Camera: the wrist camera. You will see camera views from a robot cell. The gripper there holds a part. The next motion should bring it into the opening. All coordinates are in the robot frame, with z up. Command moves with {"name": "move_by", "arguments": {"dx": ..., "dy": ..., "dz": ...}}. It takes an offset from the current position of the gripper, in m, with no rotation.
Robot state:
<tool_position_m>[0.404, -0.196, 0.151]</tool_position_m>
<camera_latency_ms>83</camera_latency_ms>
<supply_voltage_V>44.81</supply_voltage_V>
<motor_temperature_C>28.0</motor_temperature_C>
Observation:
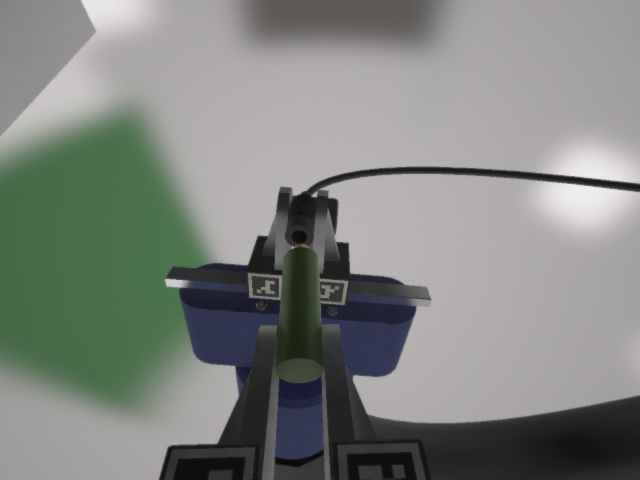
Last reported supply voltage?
44.81 V
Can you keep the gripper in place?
{"name": "move_by", "arguments": {"dx": 0.000, "dy": 0.000, "dz": 0.000}}
